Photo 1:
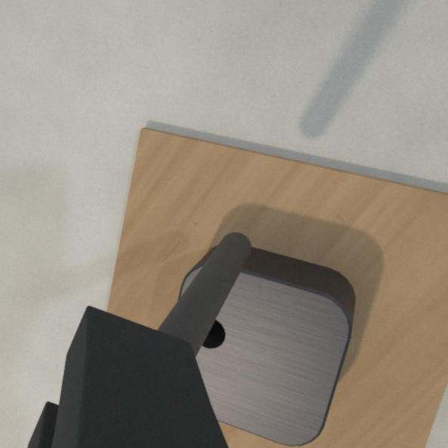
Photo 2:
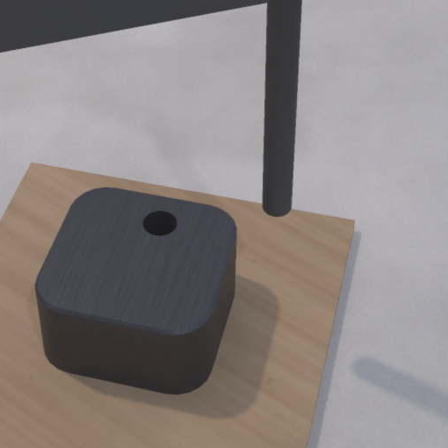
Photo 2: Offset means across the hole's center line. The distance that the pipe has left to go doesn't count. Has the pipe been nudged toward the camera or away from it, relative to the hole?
Toward it
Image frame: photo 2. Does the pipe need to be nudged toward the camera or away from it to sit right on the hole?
Away from it
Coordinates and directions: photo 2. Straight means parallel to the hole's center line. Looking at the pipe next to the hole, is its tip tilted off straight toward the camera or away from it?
Its tip is tilted off away from the camera.
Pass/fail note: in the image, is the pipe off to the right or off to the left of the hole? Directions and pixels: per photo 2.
Off to the right
